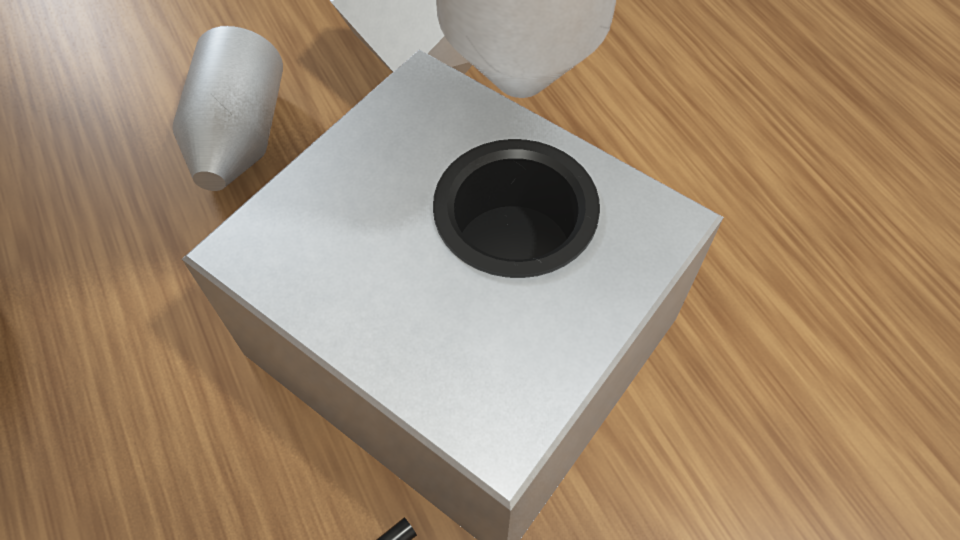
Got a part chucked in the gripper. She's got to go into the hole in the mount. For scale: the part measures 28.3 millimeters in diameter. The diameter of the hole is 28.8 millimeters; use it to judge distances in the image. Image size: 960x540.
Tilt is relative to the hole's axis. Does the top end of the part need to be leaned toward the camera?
No
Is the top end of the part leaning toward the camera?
Yes
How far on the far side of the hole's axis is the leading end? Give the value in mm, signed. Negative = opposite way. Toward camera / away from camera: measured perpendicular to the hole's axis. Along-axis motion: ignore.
-2.3
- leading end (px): (521, 76)
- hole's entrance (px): (516, 202)
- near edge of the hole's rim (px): (513, 255)
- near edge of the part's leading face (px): (520, 97)
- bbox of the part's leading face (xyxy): [495, 56, 547, 97]
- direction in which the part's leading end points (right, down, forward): [0.02, 0.44, 0.90]
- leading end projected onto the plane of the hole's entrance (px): (513, 211)
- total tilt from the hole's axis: 5.2 degrees
